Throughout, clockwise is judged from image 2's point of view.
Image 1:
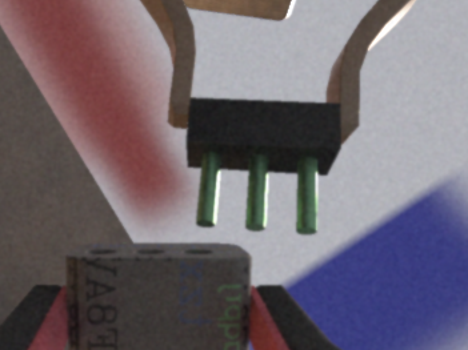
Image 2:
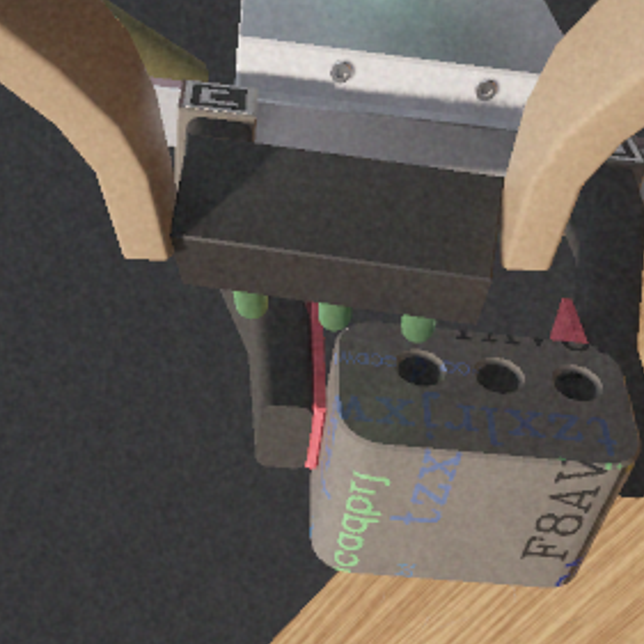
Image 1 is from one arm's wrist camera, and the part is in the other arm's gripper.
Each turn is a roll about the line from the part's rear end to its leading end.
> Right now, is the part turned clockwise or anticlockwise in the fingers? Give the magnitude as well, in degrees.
7 degrees clockwise
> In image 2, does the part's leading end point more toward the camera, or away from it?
away
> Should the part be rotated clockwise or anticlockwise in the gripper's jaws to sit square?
anticlockwise
